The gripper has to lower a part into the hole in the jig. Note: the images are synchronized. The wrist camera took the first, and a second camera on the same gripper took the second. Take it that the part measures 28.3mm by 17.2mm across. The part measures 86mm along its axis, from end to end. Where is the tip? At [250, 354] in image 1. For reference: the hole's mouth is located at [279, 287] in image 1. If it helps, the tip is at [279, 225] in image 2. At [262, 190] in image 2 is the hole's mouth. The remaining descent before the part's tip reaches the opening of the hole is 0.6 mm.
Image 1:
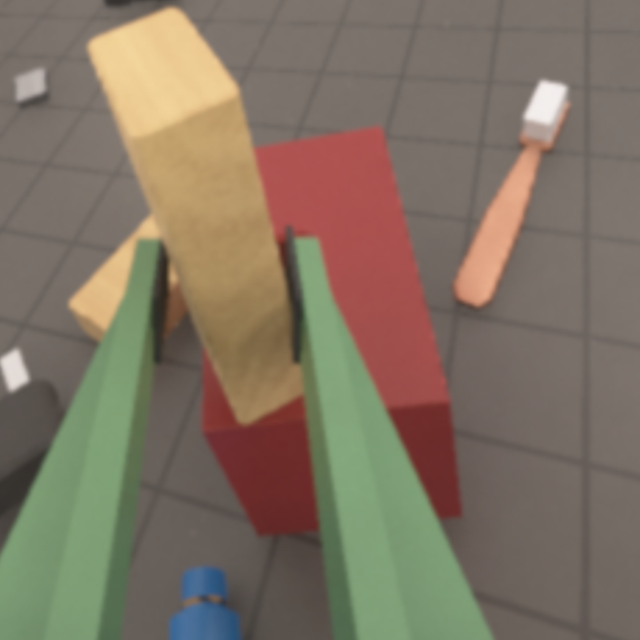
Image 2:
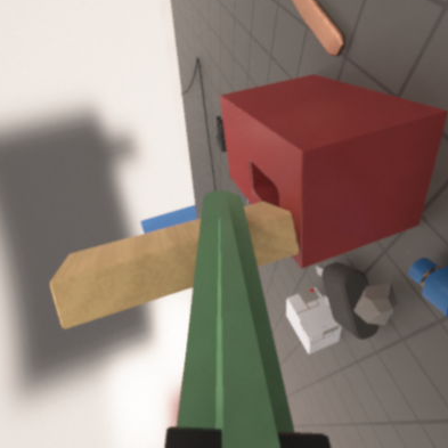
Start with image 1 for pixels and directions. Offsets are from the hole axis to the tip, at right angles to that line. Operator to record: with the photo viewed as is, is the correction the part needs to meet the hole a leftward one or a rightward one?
Rightward
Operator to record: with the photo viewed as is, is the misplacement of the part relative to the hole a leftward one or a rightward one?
Leftward
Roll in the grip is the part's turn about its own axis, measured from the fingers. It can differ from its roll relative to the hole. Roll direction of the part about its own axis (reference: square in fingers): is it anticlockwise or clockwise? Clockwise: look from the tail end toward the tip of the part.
anticlockwise
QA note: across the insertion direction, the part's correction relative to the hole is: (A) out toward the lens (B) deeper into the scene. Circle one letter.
B
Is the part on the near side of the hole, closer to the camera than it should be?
Yes
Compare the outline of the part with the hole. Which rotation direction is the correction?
Clockwise
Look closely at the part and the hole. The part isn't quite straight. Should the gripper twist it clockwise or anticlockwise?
clockwise
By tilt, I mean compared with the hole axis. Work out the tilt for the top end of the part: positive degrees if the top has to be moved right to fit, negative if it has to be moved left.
-2°
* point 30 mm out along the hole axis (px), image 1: [253, 208]
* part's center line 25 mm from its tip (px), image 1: [229, 290]
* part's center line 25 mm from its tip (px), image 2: [224, 241]
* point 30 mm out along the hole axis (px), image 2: [200, 209]
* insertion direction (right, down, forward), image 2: [0.94, -0.26, 0.20]
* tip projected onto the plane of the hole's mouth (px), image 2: [281, 224]
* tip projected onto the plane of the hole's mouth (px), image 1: [251, 356]
